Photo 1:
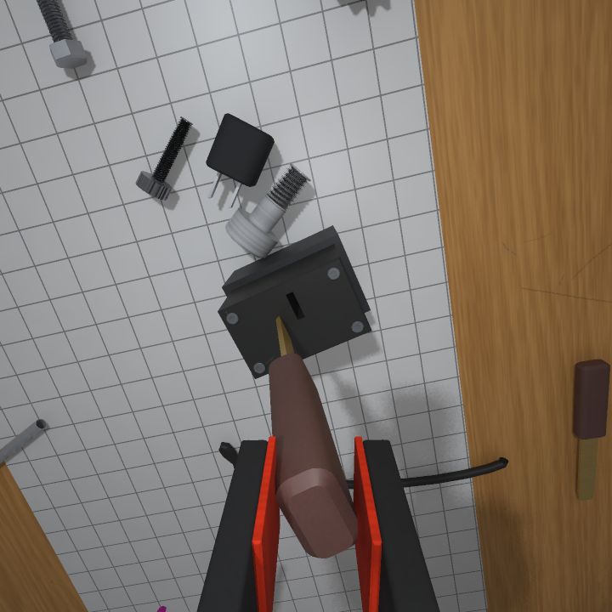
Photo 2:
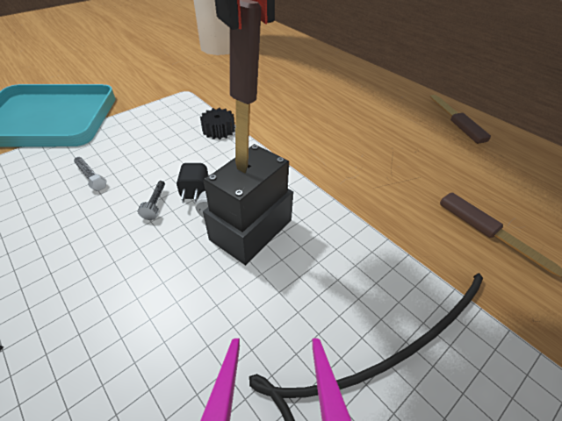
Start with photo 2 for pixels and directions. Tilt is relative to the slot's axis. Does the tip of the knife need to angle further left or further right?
Further right

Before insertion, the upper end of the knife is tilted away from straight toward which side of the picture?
Right

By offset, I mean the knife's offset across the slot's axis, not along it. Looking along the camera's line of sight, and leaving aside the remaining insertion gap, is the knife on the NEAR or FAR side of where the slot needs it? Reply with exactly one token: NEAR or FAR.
NEAR

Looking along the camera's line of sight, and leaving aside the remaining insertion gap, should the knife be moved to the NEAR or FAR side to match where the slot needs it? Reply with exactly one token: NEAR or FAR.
FAR

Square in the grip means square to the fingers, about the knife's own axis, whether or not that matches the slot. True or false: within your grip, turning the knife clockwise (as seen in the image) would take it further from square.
False

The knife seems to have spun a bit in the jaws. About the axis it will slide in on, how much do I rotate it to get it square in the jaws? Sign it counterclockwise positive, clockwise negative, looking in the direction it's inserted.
-23.4°

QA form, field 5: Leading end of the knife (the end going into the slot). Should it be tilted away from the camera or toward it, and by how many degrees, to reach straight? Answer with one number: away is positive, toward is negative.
5.7°

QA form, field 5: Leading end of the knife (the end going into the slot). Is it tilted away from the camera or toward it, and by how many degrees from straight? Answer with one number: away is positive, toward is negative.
-5.7°

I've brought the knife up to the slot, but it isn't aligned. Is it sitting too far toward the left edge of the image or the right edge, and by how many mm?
The left edge, 3 mm

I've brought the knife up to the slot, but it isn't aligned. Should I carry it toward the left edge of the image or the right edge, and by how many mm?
The right edge, 3 mm
